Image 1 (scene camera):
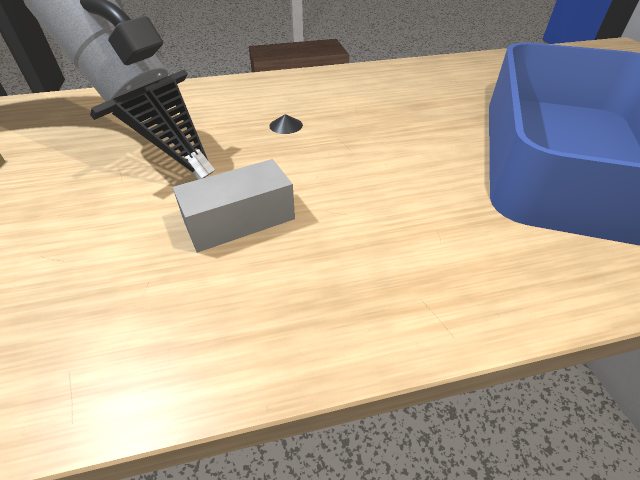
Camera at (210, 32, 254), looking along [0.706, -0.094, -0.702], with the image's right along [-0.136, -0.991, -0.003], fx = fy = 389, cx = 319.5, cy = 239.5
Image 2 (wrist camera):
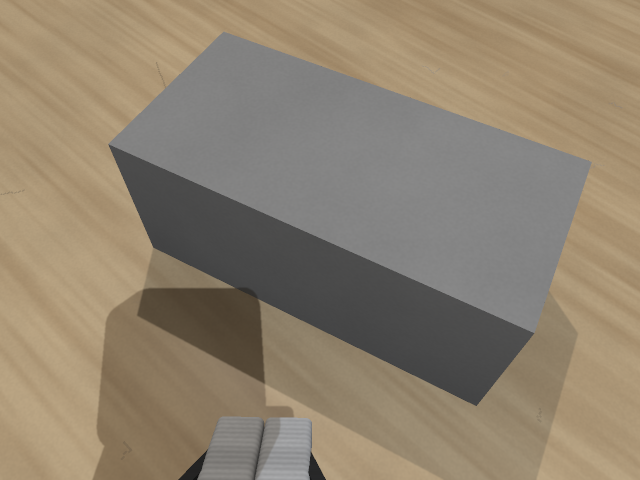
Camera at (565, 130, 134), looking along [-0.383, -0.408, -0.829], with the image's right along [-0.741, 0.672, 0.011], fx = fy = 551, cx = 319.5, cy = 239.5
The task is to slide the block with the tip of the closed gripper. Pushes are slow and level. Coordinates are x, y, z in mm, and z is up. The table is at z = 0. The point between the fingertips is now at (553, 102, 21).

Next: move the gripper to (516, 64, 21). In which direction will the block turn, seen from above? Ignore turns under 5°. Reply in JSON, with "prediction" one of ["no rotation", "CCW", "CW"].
{"prediction": "CW"}

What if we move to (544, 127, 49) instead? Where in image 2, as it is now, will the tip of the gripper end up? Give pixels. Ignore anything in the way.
(408, 472)
